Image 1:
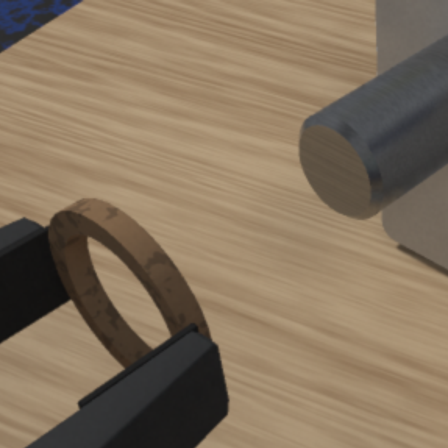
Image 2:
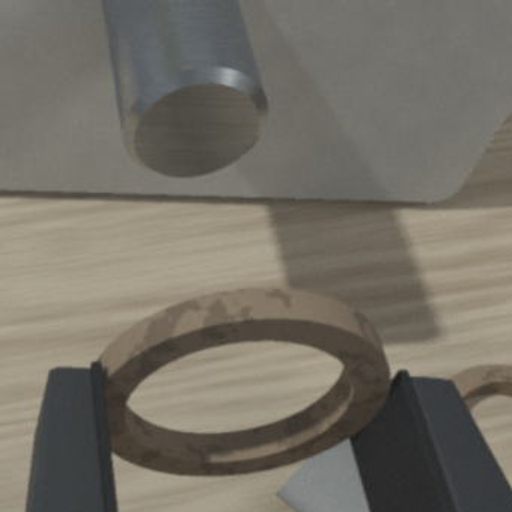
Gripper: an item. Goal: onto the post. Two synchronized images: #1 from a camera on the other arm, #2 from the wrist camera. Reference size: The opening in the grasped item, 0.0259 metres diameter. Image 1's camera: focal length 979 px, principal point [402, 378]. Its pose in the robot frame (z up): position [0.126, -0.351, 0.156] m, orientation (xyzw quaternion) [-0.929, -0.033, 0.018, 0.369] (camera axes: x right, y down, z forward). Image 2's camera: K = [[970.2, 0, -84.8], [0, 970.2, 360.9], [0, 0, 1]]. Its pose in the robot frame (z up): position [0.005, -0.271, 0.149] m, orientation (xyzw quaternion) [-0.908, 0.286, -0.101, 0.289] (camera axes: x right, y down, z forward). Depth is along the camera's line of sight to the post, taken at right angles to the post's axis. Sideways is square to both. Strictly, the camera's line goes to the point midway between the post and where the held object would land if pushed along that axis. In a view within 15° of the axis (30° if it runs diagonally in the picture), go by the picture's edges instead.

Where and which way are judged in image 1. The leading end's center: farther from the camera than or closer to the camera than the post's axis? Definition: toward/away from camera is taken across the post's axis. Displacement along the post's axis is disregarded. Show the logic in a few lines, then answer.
Image 1: leading end at [141, 294], post at [334, 171]
Image 2: leading end at [229, 376], post at [195, 132]
Let g be the gap along the axis, d the offset away from image 1's camera, and s the offset downward in image 1
s ≈ -0.2 mm
In image 1 it looks 35.6 mm out along the axis: 0.82 g + 0.57 d = 35.6
In image 2 it looks -2.1 mm across the axis (right is positive): -0.94 d + 0.35 s = -2.1
Solving: g = 41.9 mm, d = 2.2 mm
=> farther
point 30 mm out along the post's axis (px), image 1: [205, 254]
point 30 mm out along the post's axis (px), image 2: [230, 293]
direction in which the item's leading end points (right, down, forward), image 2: [0.02, -0.81, 0.58]
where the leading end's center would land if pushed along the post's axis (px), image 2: [181, 139]
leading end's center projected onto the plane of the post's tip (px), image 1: [327, 174]
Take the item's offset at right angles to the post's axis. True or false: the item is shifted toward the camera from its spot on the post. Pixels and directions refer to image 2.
False
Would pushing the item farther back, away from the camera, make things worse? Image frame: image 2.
Yes
